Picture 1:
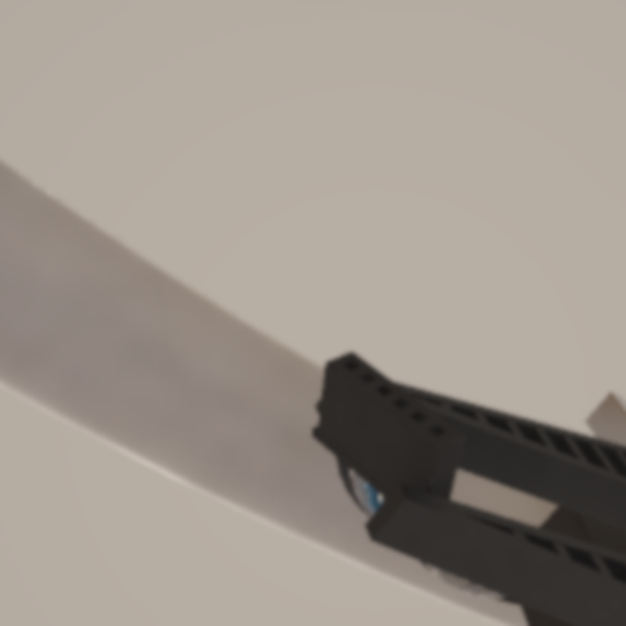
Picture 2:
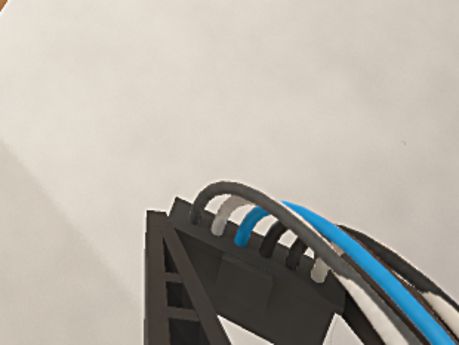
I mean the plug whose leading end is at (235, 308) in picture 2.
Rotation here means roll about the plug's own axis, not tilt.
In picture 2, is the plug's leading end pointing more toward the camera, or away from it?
Away

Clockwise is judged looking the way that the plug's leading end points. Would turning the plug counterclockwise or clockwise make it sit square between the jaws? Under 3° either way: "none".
Counterclockwise
